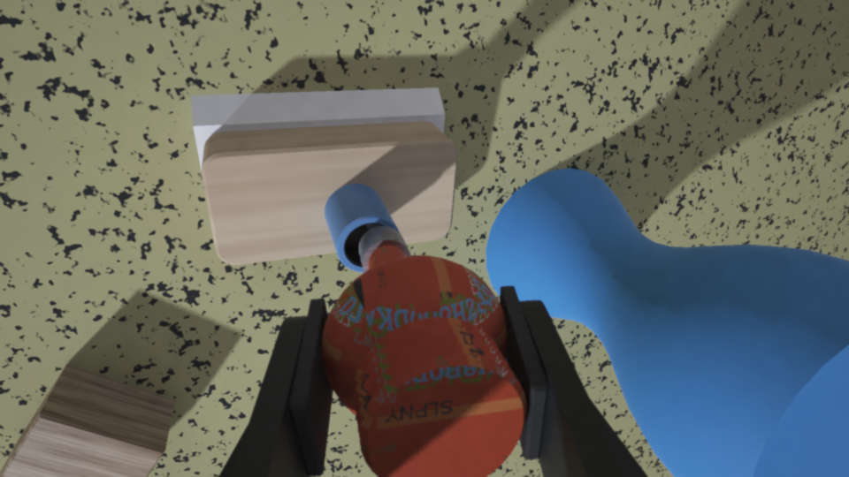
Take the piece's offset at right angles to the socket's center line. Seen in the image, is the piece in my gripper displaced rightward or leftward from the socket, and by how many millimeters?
Rightward, 3 mm

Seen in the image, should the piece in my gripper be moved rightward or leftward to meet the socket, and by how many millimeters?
Leftward, 3 mm

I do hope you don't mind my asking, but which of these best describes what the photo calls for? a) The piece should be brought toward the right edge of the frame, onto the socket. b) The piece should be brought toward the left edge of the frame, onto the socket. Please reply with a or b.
b

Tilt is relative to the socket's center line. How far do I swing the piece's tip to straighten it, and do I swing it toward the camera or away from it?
10°, toward the camera

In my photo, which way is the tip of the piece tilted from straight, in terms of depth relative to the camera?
Away from the camera

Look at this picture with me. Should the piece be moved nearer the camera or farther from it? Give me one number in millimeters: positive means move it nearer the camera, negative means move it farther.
+1 mm

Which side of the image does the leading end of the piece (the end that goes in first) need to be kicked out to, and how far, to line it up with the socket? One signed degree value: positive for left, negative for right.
3°
